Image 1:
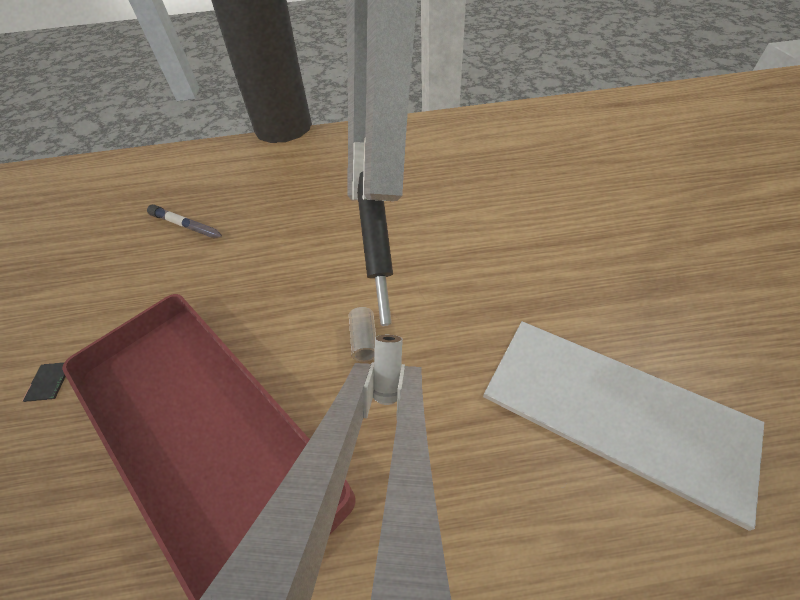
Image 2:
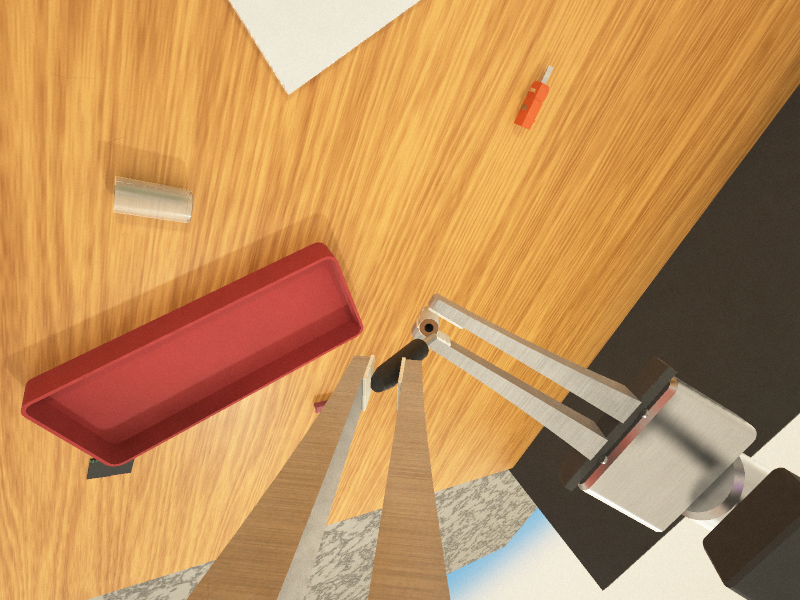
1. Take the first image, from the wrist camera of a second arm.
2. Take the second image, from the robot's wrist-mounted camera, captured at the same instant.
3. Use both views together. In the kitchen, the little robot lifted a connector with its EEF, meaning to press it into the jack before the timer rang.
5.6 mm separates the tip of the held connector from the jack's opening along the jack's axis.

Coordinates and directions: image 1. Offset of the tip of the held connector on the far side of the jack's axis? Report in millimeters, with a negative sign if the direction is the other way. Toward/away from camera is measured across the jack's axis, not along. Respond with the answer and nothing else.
-3.1

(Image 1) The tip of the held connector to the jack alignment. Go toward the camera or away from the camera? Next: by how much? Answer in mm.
away, 3.1 mm

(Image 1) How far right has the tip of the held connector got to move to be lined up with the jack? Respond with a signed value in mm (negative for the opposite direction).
+1.1

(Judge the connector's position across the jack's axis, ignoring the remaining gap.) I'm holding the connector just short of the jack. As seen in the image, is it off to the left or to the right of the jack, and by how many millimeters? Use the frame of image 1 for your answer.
To the left, 1.1 mm

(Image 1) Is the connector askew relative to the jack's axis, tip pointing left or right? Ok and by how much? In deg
right, 9 degrees

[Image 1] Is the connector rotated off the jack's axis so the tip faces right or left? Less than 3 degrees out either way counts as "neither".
right

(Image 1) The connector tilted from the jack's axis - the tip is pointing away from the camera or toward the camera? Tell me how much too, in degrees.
toward, 19 degrees

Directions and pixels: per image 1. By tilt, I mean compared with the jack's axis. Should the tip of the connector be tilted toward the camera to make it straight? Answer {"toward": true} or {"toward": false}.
{"toward": false}
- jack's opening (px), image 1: [388, 338]
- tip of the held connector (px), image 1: [386, 325]
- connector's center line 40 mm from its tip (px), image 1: [372, 216]
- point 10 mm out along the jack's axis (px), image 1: [389, 311]
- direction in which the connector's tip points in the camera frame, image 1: [0.13, 0.98, -0.13]
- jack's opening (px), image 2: [429, 327]
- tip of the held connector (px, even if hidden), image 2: [433, 336]
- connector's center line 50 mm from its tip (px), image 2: [384, 377]
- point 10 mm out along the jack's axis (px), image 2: [428, 334]
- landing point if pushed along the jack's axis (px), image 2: [433, 332]
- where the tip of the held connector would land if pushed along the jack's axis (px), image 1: [385, 341]

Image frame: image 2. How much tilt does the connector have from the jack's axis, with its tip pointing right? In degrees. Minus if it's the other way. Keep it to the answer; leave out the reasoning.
+22
